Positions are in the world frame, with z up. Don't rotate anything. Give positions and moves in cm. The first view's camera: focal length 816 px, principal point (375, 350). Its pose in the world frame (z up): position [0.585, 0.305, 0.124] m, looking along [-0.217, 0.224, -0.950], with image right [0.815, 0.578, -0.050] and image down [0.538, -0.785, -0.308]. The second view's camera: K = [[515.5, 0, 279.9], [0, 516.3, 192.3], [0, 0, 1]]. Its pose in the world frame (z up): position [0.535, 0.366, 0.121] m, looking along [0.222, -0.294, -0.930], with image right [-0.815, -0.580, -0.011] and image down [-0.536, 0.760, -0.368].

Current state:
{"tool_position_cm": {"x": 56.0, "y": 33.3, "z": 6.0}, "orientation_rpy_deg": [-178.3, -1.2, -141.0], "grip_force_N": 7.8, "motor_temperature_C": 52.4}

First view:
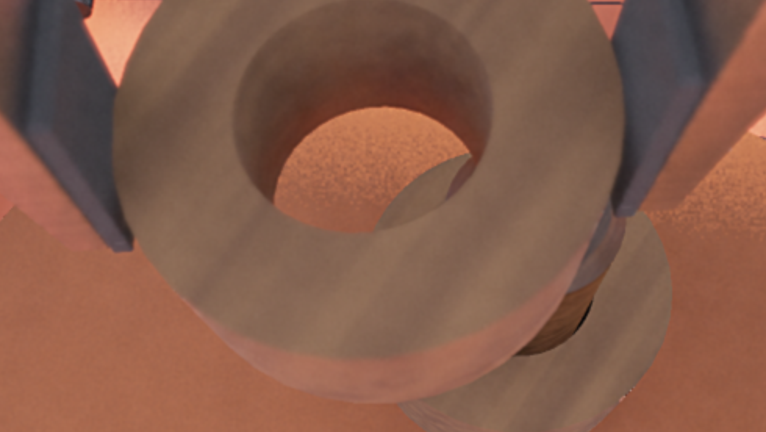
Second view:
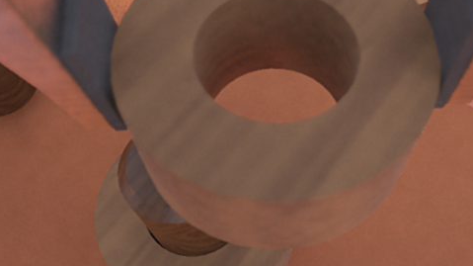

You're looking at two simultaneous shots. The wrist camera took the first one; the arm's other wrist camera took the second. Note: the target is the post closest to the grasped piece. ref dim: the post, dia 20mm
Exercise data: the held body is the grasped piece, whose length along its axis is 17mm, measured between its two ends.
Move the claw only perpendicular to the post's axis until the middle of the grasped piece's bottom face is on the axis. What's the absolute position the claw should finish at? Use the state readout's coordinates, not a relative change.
{"x": 57.2, "y": 34.5, "z": 6.0}

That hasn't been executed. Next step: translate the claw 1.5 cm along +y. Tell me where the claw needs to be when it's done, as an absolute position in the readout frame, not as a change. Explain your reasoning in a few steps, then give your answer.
Now at {"x": 56.0, "y": 33.3, "z": 6.0}
Move by {"x": 0.0, "y": 1.5, "z": 0.0}
x: 56.0 + 0.0 = 56.0
y: 33.3 + 1.5 = 34.8
z: 6.0 + 0.0 = 6.0
Answer: {"x": 56.0, "y": 34.8, "z": 6.0}
